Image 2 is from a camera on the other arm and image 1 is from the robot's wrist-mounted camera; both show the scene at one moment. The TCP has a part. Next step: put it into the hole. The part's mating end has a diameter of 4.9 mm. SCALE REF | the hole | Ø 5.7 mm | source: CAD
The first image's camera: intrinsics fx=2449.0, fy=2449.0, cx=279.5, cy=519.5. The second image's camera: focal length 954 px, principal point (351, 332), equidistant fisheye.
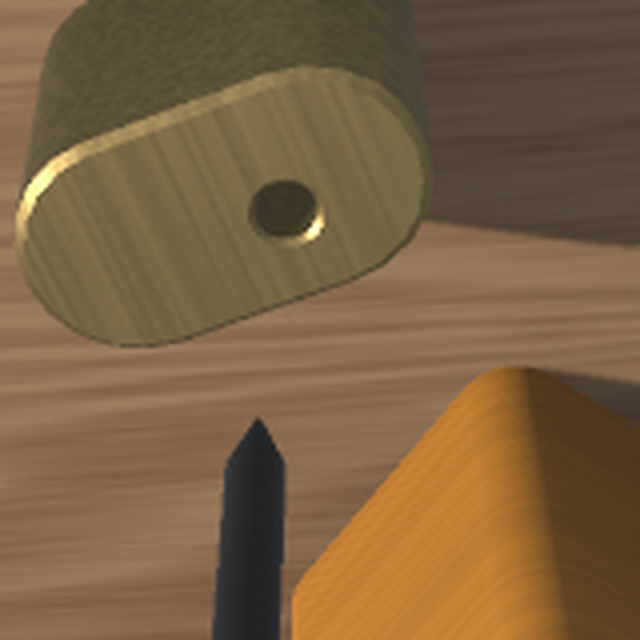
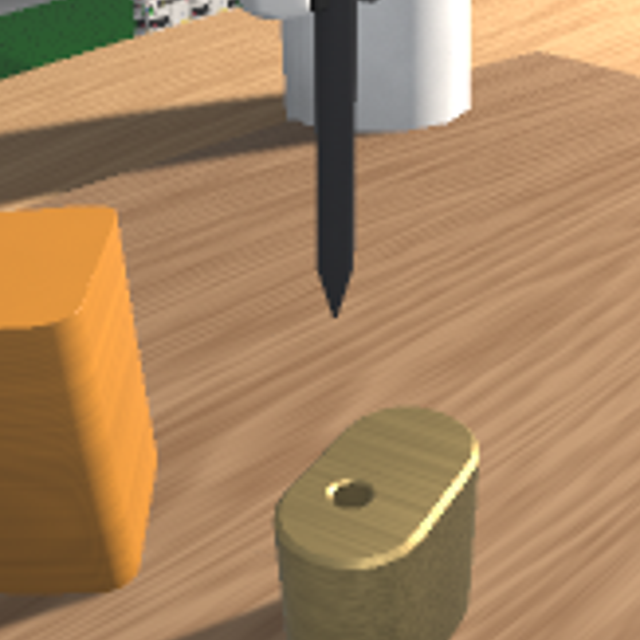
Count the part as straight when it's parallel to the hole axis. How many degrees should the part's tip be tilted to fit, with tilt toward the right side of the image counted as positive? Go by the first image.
-2°
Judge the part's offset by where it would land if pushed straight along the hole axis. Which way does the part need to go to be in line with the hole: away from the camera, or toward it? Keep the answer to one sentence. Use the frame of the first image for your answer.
It needs to go toward the camera.
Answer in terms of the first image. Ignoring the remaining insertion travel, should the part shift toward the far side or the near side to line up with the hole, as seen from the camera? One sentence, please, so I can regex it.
It should shift toward the near side.
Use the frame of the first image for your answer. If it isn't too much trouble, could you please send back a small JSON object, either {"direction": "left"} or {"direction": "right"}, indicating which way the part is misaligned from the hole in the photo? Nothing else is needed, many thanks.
{"direction": "left"}
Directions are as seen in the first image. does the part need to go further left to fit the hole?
no
